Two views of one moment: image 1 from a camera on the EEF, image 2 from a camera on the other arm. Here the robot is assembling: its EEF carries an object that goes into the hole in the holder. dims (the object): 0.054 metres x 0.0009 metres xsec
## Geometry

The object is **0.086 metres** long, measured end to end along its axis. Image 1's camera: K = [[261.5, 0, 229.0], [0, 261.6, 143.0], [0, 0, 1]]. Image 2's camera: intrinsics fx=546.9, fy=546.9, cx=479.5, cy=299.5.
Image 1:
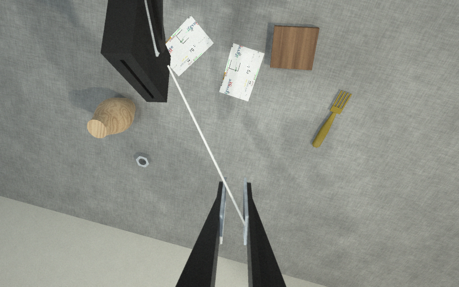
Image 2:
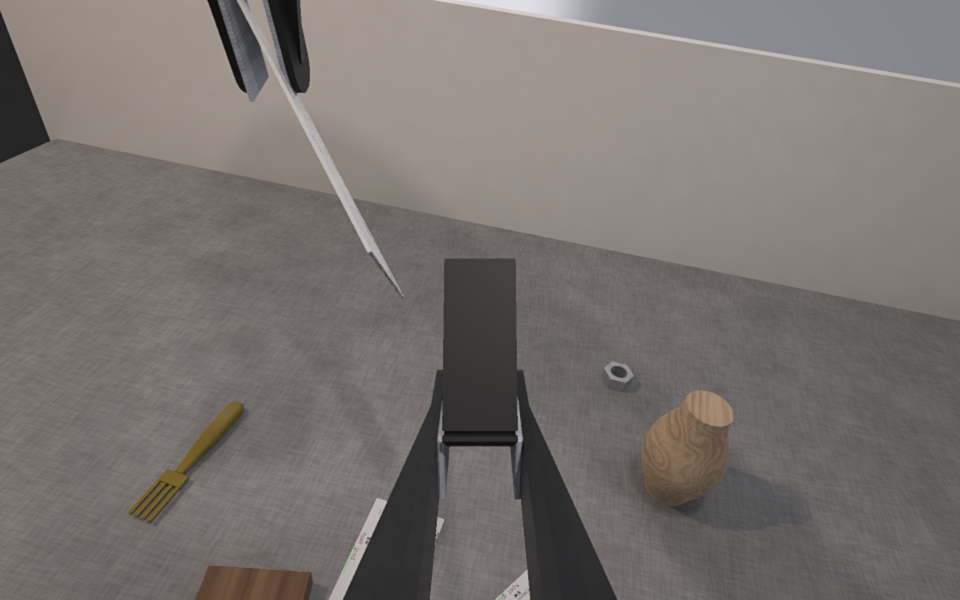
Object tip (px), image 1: [179, 87]
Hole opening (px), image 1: [140, 82]
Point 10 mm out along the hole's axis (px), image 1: [138, 98]
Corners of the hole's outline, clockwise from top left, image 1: [119, 60], [123, 60], [155, 98], [152, 98]
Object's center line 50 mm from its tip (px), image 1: [215, 161]
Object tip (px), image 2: [389, 279]
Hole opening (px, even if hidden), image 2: [480, 292]
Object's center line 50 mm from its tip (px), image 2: [310, 128]
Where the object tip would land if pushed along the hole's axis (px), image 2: [389, 290]
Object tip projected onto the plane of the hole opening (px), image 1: [179, 82]

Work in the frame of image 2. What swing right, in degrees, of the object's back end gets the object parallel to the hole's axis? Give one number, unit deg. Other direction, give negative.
+28.3

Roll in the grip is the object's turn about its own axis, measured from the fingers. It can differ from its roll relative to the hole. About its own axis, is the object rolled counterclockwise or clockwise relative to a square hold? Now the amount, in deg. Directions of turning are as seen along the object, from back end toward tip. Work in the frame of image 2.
Counterclockwise, 0.1 degrees
